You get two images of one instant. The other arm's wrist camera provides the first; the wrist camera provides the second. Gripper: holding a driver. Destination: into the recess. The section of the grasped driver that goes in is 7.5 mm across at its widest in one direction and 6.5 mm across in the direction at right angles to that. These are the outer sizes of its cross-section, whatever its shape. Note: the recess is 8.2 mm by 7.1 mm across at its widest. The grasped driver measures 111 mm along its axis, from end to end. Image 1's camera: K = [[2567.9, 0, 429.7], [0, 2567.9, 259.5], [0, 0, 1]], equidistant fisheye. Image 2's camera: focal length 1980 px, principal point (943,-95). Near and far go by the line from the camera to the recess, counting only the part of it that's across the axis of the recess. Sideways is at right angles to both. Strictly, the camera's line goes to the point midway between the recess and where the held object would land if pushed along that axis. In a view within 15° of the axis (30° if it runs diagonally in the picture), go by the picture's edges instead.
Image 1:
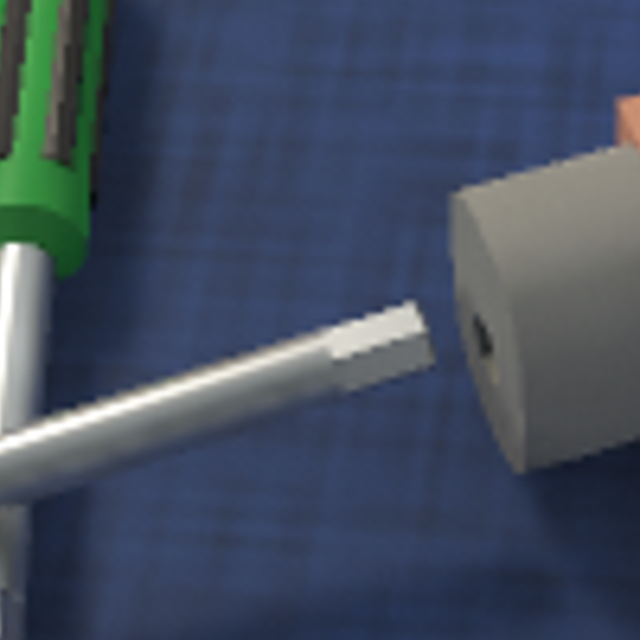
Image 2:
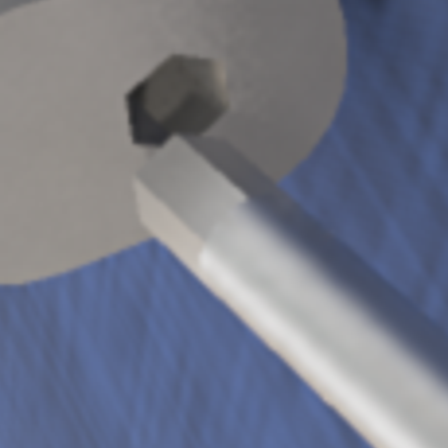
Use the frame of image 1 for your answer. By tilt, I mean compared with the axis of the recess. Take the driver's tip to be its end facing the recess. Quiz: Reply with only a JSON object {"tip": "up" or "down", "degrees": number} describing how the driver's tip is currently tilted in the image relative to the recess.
{"tip": "up", "degrees": 2}
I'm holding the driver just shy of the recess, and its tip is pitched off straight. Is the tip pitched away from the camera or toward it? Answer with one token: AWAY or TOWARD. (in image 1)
TOWARD
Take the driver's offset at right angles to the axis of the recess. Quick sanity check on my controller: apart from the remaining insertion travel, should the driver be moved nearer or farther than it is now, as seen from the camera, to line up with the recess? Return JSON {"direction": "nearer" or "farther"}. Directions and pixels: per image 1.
{"direction": "farther"}
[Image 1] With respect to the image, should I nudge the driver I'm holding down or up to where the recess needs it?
down
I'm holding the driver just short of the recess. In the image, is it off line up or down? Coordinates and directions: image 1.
up
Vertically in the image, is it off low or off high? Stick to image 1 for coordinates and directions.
High
